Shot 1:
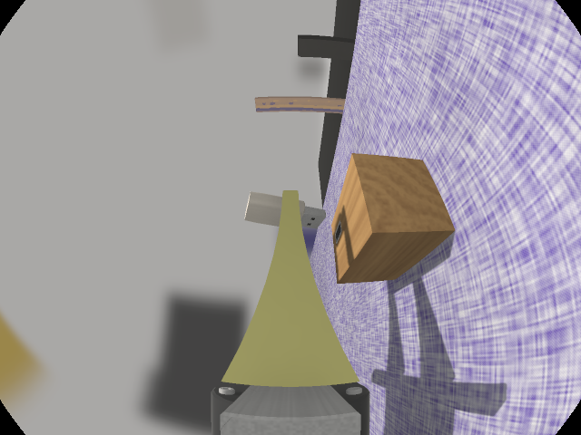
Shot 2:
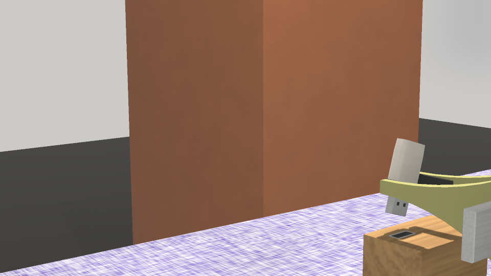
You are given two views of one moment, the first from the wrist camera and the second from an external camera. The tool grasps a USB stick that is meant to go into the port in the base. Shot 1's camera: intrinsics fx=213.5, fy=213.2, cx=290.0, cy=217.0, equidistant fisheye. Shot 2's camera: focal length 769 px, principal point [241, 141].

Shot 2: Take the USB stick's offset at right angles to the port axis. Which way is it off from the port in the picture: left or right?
Left

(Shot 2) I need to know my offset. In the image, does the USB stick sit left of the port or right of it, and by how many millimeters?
Left of it, 4 mm

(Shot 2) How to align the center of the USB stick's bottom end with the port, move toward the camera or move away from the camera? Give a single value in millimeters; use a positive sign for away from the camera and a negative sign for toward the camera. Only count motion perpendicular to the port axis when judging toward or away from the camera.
-6

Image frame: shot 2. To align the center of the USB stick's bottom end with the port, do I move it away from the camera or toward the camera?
toward

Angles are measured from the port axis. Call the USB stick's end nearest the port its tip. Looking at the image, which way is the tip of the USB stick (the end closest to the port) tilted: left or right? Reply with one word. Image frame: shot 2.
left

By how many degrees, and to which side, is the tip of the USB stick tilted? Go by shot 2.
10.4° to the left

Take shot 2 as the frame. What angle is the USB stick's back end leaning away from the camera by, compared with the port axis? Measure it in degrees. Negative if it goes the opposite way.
13.7

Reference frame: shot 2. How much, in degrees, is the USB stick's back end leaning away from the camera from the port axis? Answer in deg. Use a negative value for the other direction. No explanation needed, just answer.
13.7
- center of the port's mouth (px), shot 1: [338, 232]
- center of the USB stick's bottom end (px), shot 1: [321, 219]
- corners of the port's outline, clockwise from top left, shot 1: [340, 222], [341, 230], [336, 242], [335, 234]
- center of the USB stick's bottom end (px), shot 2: [395, 214]
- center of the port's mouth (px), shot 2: [402, 234]
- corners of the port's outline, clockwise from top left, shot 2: [390, 235], [406, 231], [413, 233], [398, 238]
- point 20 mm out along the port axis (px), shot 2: [403, 196]
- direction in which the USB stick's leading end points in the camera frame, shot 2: [-0.22, 0.98, -0.02]
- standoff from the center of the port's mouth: 9 mm
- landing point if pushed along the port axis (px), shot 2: [394, 231]
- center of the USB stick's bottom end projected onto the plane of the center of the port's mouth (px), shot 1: [337, 219]

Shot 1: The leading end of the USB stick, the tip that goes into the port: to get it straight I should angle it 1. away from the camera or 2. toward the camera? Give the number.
2

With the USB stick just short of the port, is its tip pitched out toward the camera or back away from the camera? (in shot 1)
Back away from the camera
